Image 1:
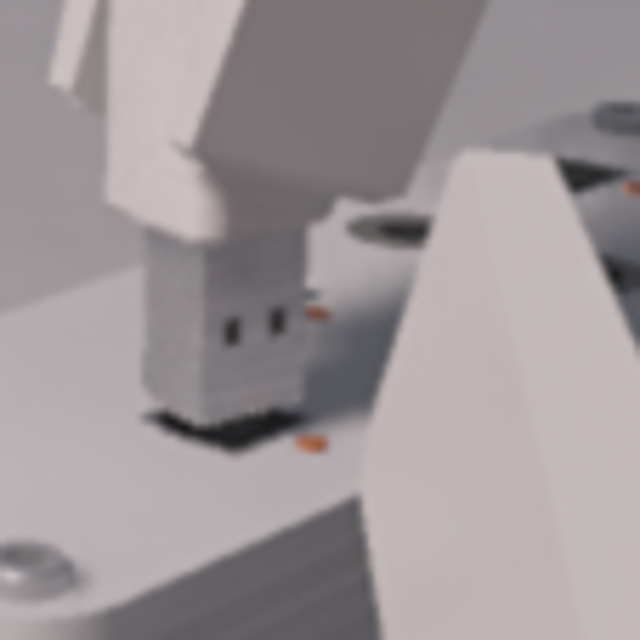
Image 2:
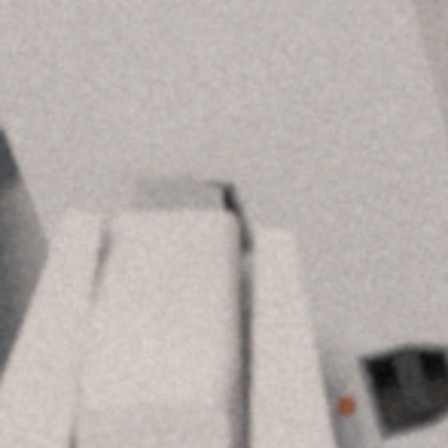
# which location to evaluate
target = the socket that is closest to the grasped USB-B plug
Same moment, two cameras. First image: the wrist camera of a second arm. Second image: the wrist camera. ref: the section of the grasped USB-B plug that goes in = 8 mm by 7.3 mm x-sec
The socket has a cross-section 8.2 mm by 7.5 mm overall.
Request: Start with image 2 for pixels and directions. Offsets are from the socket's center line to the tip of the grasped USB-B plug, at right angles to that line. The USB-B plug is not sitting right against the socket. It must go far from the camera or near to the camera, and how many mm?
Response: Far from the camera, by 1.8 mm.

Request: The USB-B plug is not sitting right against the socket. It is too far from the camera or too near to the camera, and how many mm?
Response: Too near to the camera, by 1.8 mm.

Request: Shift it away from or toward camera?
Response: Away

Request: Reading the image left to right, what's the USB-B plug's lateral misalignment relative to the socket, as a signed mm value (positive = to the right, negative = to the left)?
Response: -1.5 mm

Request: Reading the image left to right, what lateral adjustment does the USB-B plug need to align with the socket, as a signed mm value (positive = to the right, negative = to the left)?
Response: +1.5 mm

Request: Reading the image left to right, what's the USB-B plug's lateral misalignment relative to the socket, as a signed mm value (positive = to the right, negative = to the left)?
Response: -1.5 mm

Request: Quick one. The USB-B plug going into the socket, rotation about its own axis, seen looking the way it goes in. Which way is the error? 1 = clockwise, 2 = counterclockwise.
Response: 1

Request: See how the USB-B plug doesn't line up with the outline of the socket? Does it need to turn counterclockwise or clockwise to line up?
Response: counterclockwise

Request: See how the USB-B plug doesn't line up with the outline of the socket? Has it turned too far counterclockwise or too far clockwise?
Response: clockwise
